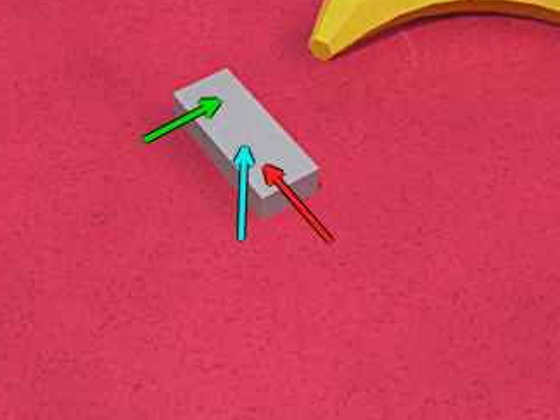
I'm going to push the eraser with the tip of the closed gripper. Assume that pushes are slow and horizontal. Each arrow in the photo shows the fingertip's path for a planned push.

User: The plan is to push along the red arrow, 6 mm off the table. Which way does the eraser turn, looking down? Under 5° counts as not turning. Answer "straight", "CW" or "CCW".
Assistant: straight
